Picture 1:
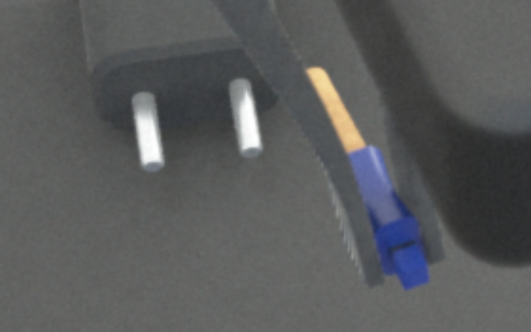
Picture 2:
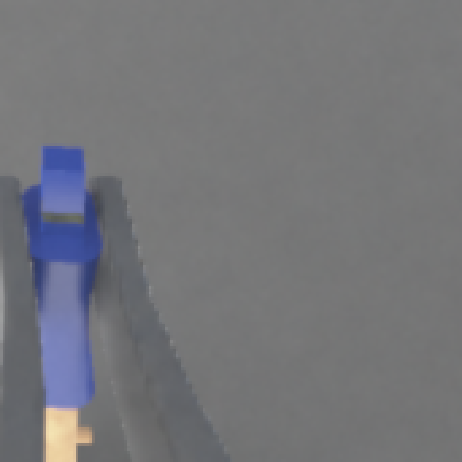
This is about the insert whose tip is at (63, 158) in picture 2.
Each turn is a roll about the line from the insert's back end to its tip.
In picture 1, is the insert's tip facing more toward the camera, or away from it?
Toward
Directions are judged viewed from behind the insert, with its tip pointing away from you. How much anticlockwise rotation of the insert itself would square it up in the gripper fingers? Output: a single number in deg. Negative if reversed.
-4
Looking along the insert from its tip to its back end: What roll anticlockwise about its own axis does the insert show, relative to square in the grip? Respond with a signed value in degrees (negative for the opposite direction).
-4
